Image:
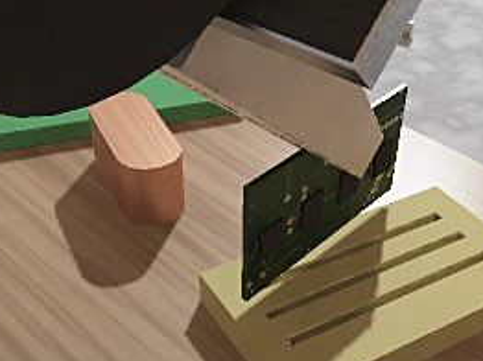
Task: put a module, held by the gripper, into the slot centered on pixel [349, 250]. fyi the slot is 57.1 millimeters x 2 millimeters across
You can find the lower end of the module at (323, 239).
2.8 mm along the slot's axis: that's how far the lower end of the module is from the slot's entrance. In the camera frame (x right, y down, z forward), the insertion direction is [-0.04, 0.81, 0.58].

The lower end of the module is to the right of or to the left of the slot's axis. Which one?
left
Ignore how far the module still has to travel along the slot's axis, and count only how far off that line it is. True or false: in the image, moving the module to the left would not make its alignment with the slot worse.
False
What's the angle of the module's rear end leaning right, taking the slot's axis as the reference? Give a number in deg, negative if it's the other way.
1
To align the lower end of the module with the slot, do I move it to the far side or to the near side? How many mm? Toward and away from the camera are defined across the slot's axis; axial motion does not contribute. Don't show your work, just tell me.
0.0 mm
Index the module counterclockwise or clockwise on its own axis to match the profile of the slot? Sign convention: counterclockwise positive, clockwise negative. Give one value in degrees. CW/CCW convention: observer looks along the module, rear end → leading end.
-18
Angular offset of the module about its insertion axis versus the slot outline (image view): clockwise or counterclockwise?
counterclockwise
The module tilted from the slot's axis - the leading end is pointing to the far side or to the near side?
far side
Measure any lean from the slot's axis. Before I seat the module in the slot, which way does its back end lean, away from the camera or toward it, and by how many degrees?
Toward the camera, by 2 degrees.
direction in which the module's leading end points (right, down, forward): [-0.05, 0.79, 0.61]
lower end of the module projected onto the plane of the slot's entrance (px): (322, 248)
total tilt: 2°
